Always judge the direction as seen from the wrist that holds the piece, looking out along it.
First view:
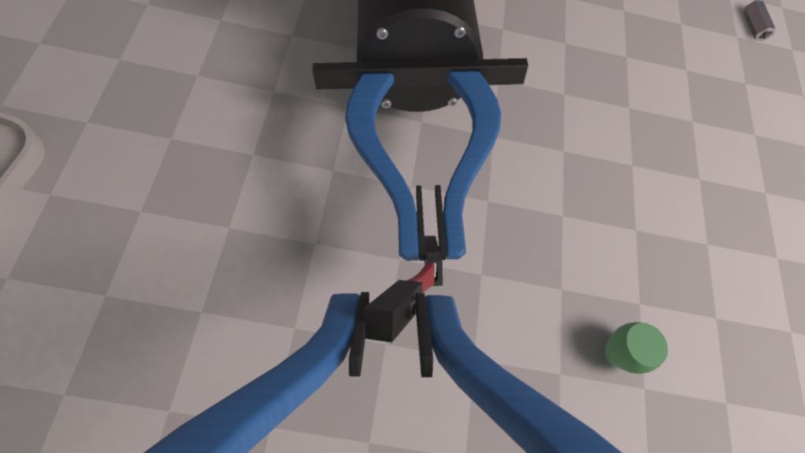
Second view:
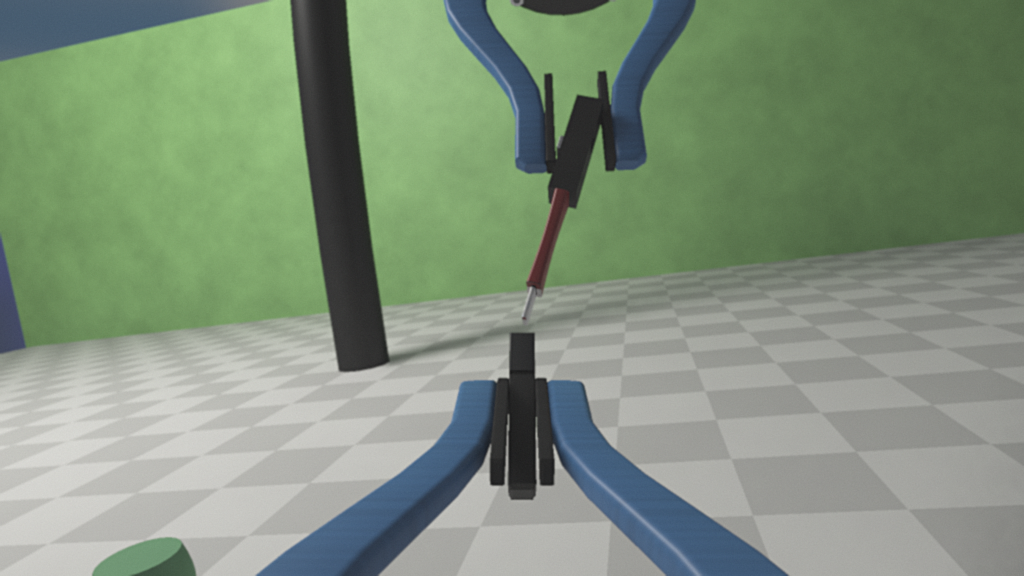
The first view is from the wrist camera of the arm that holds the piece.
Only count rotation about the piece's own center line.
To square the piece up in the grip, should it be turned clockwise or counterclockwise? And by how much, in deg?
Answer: Counterclockwise, 1.1 degrees
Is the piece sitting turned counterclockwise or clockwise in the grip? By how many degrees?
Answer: Clockwise, 1.1 degrees
